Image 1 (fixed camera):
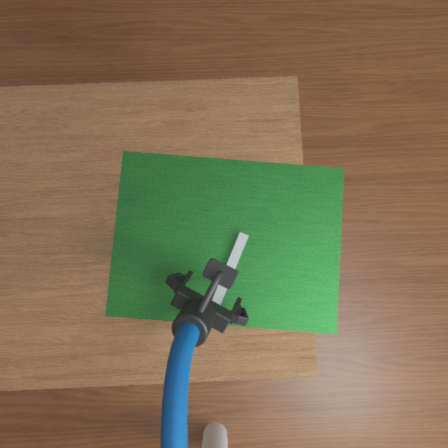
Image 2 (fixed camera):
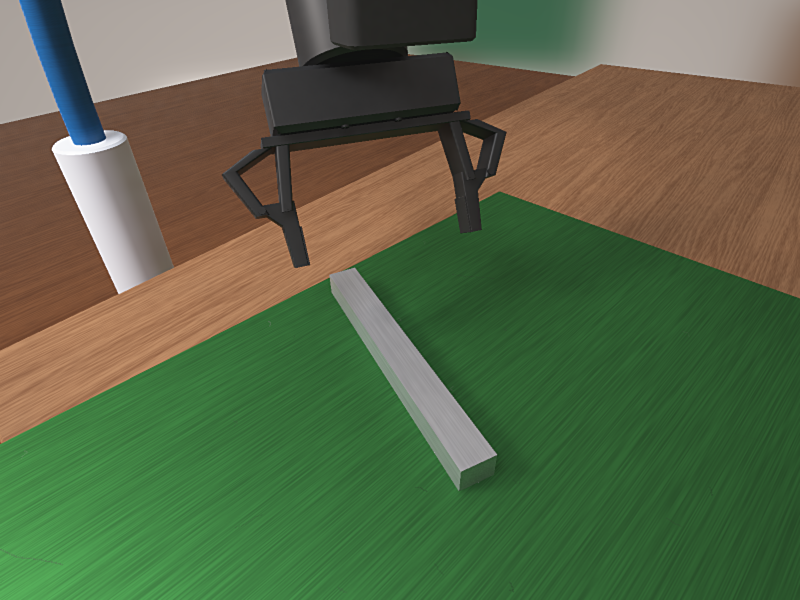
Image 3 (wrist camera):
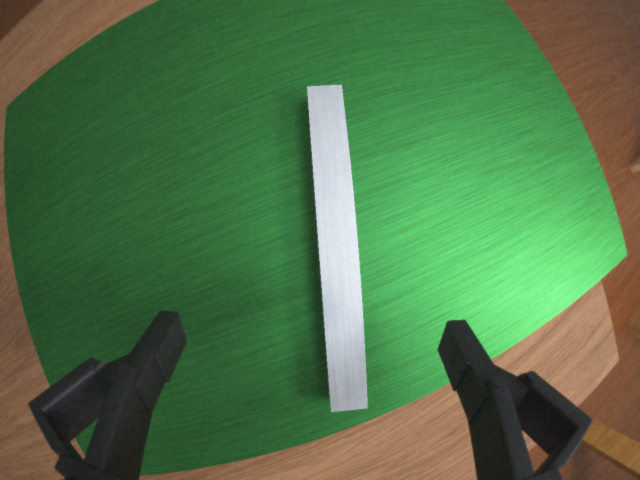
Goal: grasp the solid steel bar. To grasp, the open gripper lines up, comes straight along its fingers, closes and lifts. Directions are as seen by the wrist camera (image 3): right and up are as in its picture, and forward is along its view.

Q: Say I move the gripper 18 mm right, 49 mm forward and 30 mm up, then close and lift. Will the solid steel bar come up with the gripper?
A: Yes

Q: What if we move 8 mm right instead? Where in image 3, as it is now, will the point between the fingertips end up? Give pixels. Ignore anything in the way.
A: [331, 336]

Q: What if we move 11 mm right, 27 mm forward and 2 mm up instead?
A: [337, 315]

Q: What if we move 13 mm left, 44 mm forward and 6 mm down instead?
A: [291, 322]

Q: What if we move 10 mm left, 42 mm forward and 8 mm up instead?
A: [294, 298]
